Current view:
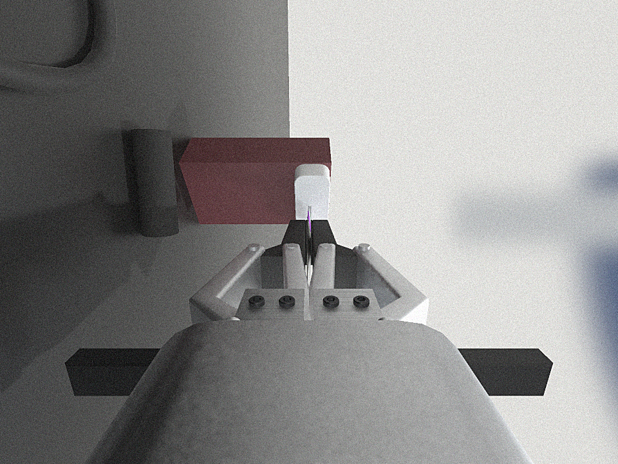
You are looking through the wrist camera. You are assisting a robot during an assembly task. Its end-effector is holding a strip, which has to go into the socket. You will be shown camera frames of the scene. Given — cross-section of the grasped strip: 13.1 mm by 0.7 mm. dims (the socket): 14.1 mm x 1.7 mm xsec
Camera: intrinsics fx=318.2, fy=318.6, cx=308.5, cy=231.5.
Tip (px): (309, 214)
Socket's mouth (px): (309, 215)
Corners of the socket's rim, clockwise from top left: (307, 206), (310, 206), (310, 224), (307, 224)
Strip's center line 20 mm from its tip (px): (309, 240)
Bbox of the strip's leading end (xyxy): [307, 205, 311, 222]
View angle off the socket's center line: 42°
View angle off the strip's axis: 44°
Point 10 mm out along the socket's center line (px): (309, 227)
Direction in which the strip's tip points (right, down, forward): [0.01, -0.73, 0.68]
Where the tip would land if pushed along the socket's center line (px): (309, 212)
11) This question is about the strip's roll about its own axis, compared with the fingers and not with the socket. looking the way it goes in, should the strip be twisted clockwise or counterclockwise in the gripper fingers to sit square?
clockwise
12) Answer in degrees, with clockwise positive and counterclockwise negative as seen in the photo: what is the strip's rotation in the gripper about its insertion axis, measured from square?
-6°
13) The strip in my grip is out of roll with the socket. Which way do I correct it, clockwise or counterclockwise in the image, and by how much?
Clockwise, by 6°.
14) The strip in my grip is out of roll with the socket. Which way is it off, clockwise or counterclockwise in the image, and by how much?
Counterclockwise, by 6°.
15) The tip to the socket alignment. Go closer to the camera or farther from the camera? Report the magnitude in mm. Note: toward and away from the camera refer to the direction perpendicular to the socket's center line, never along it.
2.9 mm farther
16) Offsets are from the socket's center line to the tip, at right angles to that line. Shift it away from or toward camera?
Away
